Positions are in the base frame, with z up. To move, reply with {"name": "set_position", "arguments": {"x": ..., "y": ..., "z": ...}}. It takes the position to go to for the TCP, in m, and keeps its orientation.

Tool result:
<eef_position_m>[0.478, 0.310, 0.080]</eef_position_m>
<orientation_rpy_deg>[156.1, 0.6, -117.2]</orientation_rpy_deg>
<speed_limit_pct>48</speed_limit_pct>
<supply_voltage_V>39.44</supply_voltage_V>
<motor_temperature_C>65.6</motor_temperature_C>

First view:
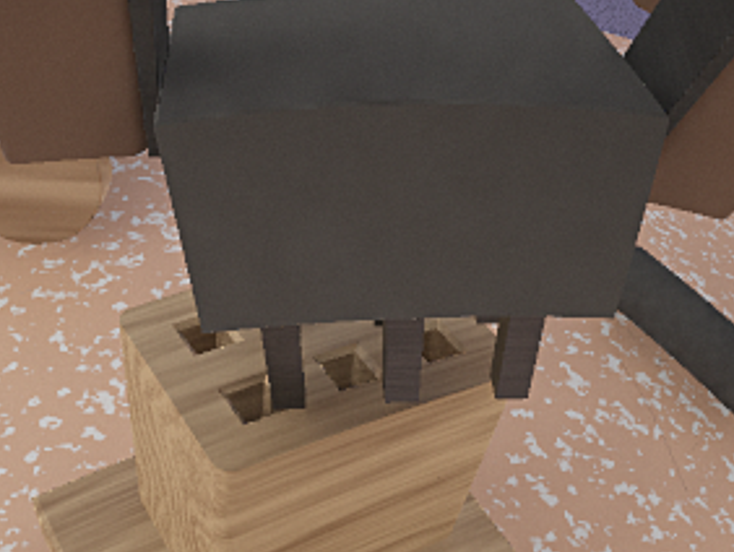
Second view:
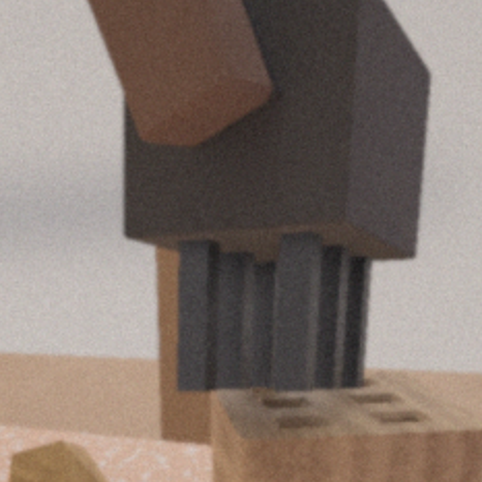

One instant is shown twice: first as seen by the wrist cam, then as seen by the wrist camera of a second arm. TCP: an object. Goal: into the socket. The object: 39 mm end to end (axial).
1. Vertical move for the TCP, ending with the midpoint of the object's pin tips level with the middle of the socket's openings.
{"name": "set_position", "arguments": {"x": 0.478, "y": 0.310, "z": 0.077}}
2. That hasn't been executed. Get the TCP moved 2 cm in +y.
{"name": "set_position", "arguments": {"x": 0.478, "y": 0.330, "z": 0.080}}
